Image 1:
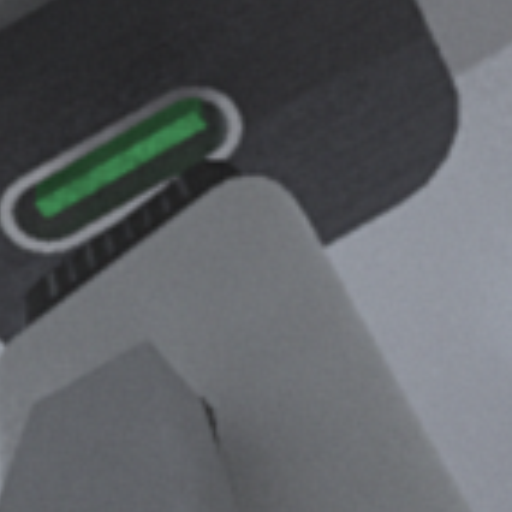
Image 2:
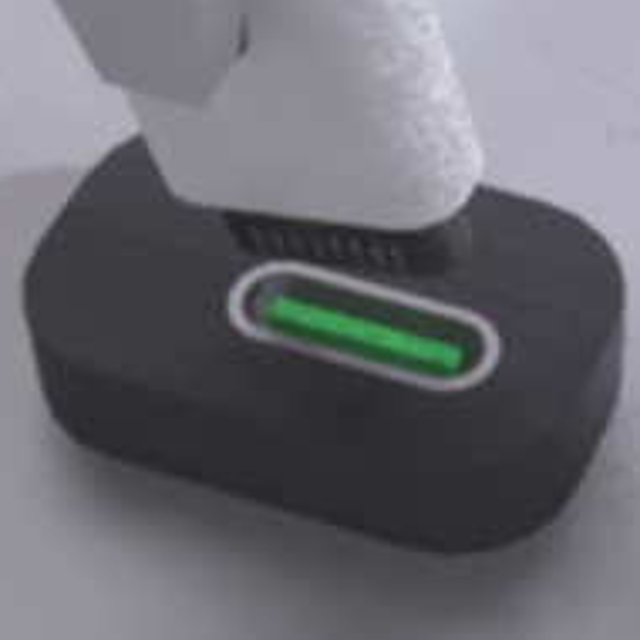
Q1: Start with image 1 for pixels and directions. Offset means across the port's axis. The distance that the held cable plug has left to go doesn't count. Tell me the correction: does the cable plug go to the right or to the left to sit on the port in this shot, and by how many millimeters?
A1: To the left, 1 millimeter
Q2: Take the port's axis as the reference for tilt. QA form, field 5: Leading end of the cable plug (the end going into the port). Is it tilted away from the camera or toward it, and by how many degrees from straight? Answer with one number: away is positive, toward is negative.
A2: 11°
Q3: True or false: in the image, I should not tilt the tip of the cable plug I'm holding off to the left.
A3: True
